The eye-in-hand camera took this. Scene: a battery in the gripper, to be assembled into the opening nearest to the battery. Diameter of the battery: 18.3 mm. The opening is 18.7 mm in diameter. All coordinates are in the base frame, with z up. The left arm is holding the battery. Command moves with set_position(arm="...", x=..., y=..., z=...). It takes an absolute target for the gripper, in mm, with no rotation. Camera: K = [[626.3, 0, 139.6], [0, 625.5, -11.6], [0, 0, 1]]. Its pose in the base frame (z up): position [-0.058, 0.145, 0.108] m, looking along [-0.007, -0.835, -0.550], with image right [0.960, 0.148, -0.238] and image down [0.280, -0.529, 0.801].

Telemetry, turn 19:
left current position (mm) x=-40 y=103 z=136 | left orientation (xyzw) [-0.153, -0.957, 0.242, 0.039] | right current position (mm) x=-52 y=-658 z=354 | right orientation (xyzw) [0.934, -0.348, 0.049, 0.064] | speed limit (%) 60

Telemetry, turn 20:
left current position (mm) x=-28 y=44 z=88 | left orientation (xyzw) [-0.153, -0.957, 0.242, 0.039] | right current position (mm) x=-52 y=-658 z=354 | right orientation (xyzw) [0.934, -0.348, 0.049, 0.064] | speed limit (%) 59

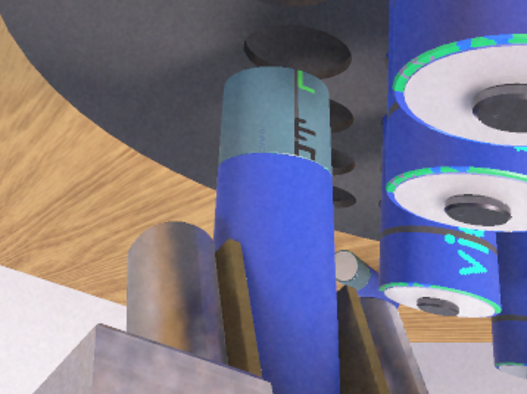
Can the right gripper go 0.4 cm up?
set_position(arm="right", x=-52, y=-658, z=358)

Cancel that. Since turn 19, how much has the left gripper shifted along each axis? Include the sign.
x=12 y=-59 z=-48

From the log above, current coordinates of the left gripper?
x=-28 y=44 z=88
